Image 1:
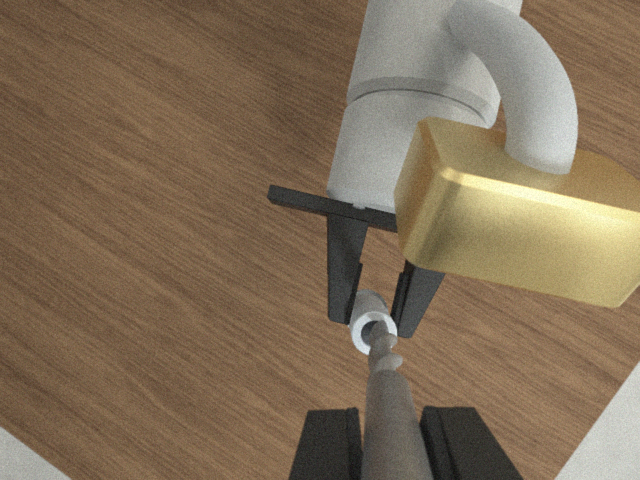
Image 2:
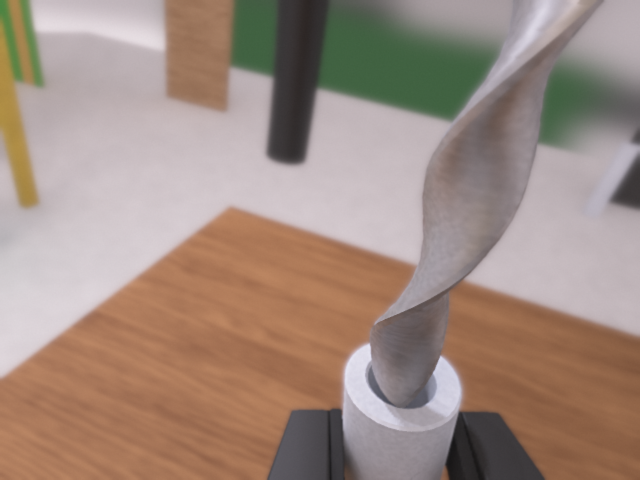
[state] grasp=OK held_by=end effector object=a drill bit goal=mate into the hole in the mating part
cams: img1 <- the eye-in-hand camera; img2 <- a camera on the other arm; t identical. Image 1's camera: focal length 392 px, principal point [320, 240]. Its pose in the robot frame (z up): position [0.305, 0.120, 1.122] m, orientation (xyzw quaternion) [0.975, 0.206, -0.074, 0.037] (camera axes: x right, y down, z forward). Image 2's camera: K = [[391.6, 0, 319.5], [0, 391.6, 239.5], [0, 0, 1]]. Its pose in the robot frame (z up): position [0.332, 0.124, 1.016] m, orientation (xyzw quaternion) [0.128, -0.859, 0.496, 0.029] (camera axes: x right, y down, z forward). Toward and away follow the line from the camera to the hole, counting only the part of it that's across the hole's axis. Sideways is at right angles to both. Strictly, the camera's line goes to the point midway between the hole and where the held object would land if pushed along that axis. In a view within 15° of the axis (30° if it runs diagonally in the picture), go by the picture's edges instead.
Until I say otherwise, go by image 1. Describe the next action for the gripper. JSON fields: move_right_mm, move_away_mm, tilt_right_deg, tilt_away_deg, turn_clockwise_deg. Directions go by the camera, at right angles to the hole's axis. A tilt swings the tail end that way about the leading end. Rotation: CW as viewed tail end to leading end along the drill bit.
{"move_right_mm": -3.1, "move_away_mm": 0.1, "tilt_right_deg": 5, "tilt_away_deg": 10, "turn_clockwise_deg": 0}
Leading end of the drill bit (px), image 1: [382, 332]
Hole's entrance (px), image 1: [374, 334]
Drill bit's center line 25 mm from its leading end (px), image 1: [384, 349]
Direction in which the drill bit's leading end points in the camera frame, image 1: [0.14, 0.01, 0.99]
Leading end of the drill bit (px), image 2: [389, 377]
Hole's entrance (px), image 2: [402, 377]
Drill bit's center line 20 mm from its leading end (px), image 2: [433, 274]
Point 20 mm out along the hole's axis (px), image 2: [417, 269]
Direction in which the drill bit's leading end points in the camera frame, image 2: [-0.17, 0.81, 0.56]
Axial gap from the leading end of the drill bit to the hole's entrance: 2.1 mm
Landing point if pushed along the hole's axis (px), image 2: [388, 387]
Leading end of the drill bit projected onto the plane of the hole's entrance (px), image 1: [381, 330]
